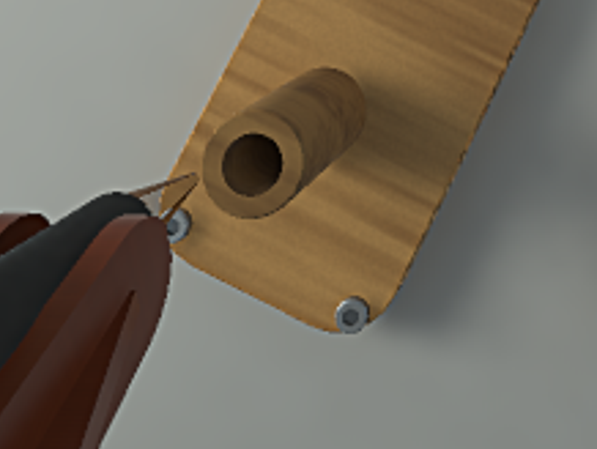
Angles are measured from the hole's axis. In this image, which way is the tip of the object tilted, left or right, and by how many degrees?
Left, 2 degrees
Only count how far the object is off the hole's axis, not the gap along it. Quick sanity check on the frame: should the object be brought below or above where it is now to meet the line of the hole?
Below
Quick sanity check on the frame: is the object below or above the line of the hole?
Above
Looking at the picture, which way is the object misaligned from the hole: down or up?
Up
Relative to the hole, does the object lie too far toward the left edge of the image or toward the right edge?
It lies too far toward the left edge.
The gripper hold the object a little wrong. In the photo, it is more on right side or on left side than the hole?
Left side
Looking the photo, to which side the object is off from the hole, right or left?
Left
